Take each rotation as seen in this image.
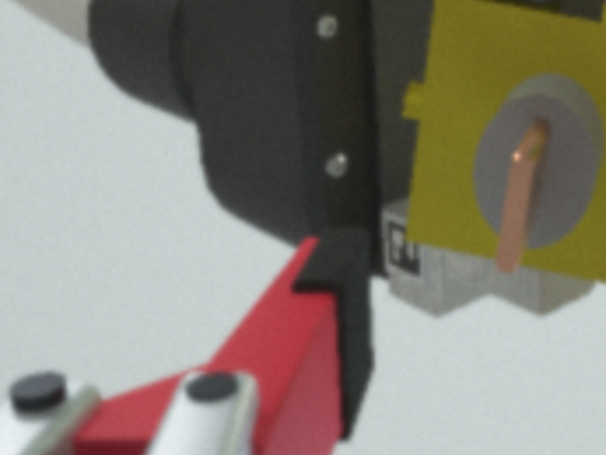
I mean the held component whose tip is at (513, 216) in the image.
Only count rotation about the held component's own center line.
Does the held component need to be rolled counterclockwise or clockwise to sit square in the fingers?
counterclockwise
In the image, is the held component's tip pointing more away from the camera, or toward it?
toward
